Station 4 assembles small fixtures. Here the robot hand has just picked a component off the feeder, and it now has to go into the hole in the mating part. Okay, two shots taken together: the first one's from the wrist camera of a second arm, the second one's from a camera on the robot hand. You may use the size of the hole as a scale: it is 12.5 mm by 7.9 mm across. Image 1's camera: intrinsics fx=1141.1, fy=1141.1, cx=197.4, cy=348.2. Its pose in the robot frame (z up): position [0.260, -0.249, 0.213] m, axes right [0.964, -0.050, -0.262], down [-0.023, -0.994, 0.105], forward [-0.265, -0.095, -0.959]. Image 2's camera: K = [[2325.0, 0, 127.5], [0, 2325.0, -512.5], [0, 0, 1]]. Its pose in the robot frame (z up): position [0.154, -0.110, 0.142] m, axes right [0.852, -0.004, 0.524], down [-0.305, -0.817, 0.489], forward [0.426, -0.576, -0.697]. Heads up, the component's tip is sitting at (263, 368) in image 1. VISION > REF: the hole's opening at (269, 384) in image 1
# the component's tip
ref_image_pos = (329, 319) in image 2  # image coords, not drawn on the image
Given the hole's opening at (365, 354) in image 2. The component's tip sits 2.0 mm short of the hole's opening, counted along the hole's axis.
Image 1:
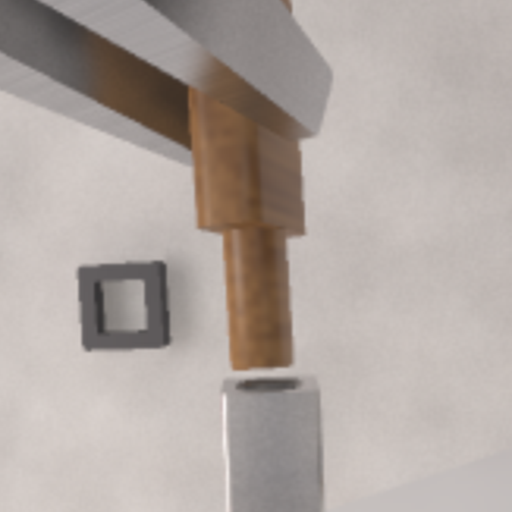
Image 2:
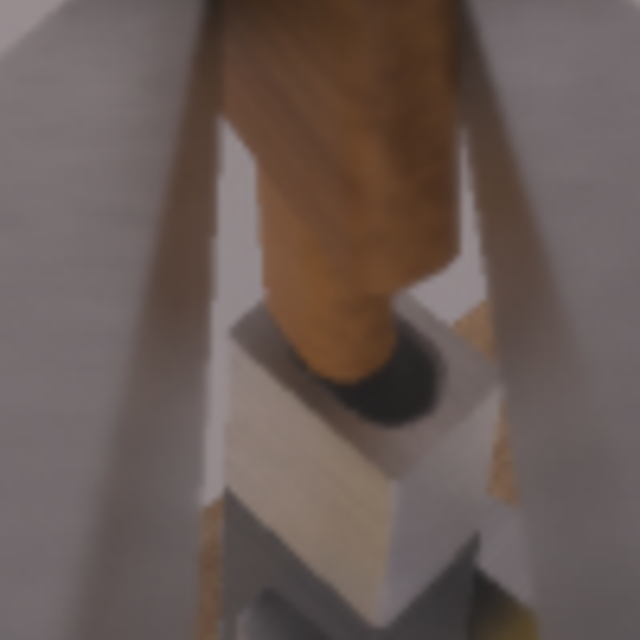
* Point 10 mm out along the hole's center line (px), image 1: (266, 312)
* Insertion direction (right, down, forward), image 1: [0.05, 0.99, 0.09]
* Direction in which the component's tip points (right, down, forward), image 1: [0.06, 1.00, 0.00]
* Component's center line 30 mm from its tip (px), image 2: (313, 43)
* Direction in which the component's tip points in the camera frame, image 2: [0.08, 0.85, 0.53]
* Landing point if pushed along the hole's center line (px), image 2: (328, 334)
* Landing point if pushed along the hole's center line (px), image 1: (263, 381)
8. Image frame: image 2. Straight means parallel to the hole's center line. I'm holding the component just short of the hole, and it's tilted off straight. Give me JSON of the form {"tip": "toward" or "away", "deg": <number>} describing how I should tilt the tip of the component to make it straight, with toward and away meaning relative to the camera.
{"tip": "away", "deg": 2}
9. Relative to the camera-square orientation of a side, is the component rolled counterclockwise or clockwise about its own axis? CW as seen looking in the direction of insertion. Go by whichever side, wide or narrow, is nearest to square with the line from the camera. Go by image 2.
Counterclockwise
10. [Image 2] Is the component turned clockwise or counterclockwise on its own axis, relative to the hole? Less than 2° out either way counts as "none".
Clockwise
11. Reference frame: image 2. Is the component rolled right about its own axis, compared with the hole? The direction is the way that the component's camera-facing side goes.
No
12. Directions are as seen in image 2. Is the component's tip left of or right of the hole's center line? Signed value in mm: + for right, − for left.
-3.0
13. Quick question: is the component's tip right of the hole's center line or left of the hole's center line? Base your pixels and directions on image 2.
Left
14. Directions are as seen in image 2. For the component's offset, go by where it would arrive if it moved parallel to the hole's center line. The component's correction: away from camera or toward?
Toward the camera.
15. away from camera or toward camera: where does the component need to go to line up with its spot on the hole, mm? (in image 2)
toward camera, 1.3 mm
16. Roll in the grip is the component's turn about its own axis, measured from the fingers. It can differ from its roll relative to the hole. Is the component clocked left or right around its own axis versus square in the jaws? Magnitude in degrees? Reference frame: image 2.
Right, 29°
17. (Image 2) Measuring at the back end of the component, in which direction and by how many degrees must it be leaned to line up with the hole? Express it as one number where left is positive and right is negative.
-5°
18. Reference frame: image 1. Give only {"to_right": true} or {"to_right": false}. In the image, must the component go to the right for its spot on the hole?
{"to_right": true}
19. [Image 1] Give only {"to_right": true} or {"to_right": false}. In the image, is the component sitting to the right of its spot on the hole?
{"to_right": false}
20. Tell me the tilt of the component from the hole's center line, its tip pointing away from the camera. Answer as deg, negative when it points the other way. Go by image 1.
-5
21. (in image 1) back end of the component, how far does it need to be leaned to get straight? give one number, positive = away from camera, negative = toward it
-5°
